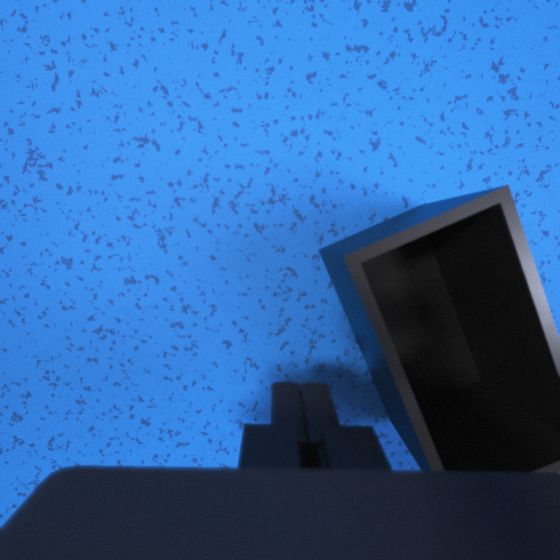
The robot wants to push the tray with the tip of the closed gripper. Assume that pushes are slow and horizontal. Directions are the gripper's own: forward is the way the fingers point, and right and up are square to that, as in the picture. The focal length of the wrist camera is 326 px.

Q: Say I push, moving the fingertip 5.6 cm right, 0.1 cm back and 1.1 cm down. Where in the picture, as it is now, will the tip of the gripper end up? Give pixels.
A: (456, 445)

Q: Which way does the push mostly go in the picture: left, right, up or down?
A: right

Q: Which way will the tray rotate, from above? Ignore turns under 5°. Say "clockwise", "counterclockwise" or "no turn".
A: counterclockwise

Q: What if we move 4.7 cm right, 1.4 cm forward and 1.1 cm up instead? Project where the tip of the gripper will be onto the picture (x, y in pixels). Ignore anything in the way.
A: (420, 367)

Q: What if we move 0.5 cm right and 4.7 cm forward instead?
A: (302, 356)

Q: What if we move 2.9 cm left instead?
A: (214, 412)

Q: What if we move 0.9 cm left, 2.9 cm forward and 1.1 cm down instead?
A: (272, 395)
